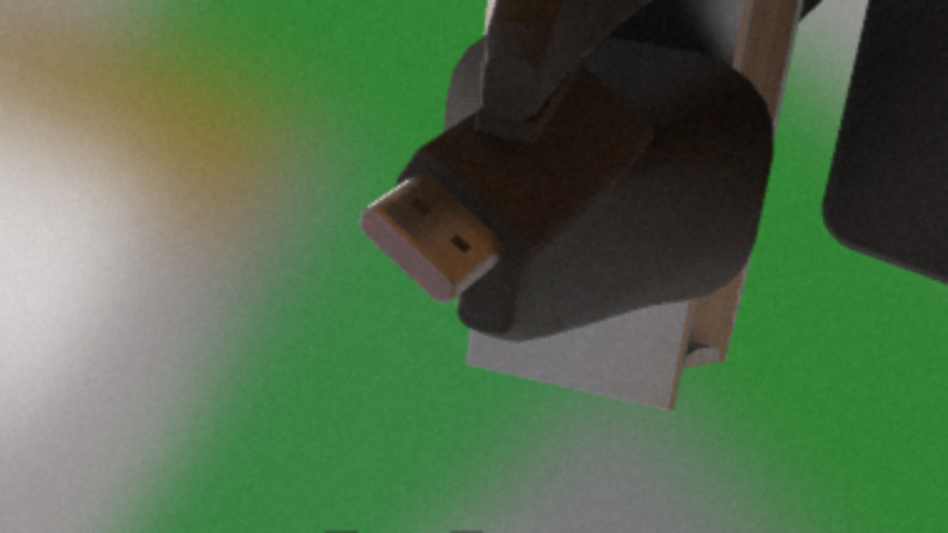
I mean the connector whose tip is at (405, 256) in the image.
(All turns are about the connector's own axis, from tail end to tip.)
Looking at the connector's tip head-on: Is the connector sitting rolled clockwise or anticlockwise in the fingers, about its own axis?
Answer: clockwise
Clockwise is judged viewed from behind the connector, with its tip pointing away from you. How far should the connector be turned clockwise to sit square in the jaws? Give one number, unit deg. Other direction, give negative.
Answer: 28
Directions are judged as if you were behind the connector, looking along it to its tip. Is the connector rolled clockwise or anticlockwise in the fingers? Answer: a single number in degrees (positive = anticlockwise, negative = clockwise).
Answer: 28
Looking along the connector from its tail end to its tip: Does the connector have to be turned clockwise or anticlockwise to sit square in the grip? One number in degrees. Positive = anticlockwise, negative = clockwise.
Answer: -28
